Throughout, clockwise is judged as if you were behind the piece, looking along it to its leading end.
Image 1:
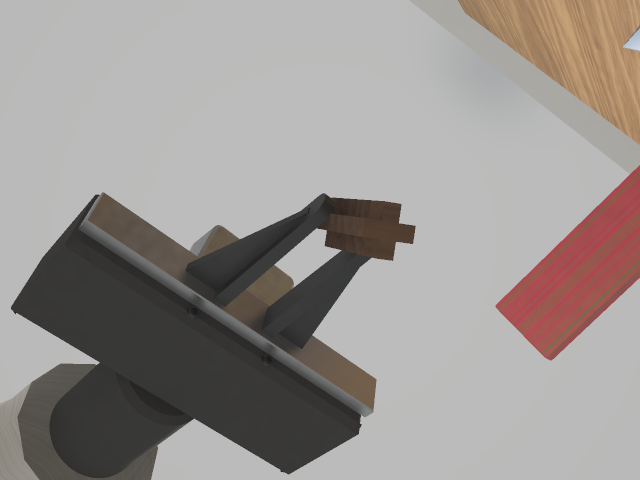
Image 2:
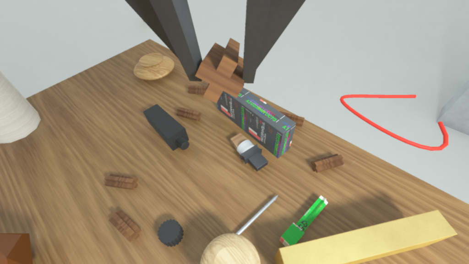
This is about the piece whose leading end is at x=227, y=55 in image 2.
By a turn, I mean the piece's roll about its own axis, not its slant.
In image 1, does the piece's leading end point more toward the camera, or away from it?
toward

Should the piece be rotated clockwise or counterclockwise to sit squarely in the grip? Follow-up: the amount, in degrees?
27° counterclockwise
